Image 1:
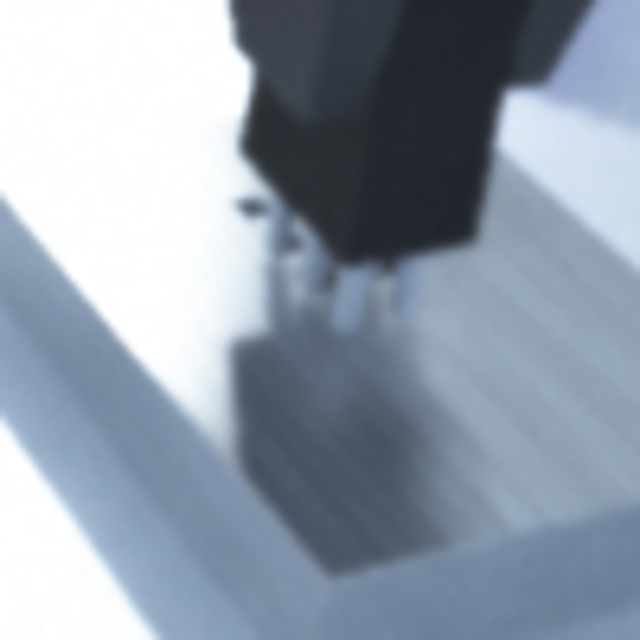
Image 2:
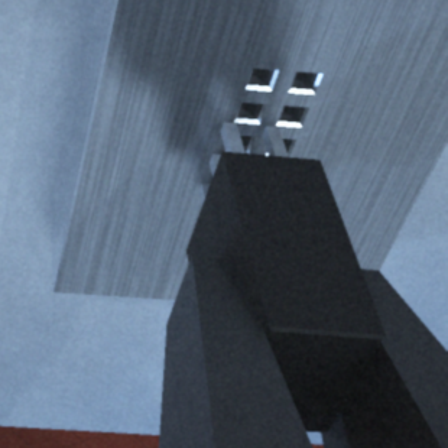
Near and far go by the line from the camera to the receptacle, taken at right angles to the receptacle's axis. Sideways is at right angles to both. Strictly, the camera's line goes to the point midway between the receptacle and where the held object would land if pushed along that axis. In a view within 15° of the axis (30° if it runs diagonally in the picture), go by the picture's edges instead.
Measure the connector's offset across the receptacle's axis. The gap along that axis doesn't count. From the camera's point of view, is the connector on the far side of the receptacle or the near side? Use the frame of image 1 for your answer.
The near side

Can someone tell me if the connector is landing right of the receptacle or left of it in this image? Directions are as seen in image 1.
It's landing right of it.

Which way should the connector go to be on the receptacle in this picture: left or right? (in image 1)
left
